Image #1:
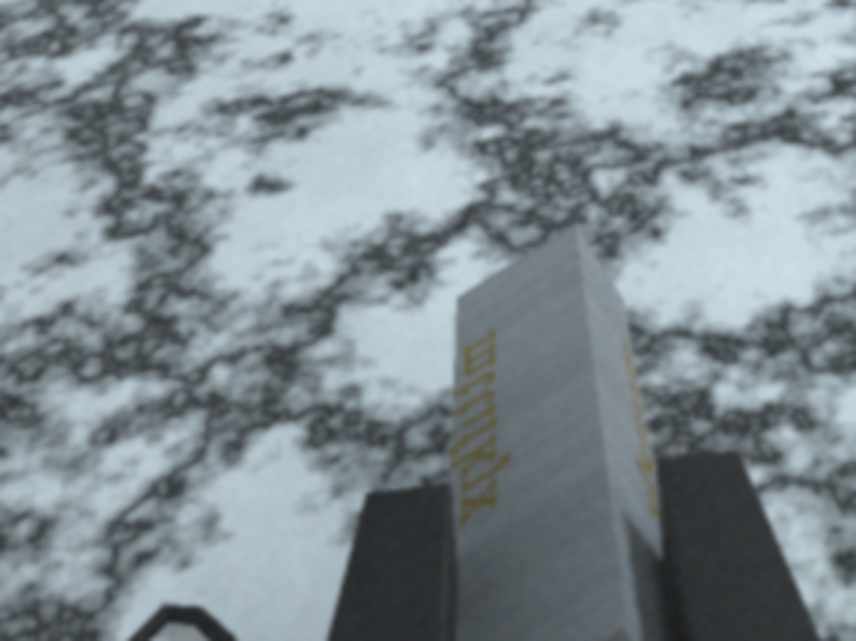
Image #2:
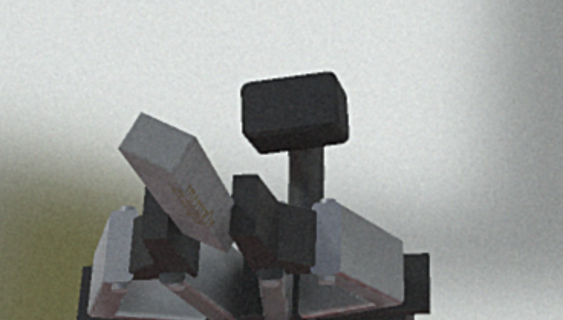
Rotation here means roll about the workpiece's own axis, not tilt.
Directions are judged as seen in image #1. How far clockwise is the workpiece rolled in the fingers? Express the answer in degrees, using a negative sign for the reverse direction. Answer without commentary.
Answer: -27

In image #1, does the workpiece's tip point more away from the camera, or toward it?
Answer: Away
